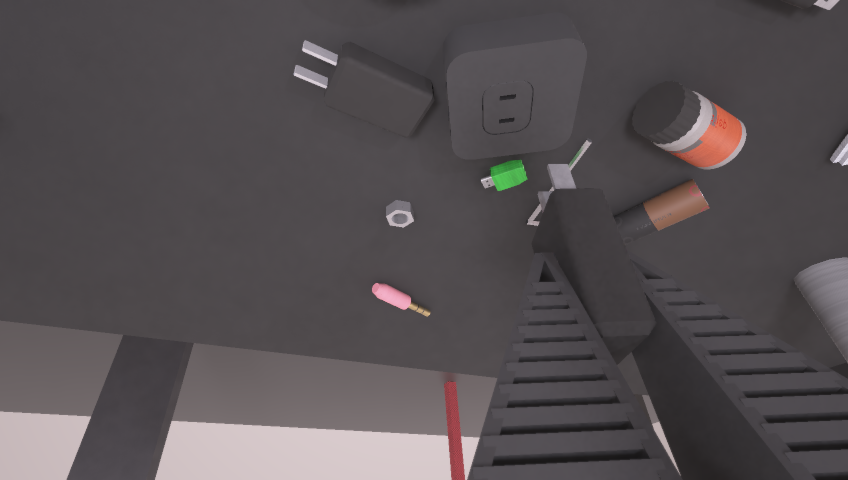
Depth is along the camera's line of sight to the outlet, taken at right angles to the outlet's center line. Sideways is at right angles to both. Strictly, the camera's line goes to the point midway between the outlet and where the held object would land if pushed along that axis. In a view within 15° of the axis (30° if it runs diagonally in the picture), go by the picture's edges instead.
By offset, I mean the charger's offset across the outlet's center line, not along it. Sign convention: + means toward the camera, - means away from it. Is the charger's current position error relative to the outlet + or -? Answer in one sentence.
The error is +.

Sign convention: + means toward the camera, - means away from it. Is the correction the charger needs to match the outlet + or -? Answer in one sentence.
The correction is -.

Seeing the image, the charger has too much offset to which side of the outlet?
The right

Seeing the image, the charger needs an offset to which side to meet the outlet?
The left

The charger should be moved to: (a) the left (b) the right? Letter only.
a

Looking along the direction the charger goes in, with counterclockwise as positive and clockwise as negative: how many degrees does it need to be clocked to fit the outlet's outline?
8.1°
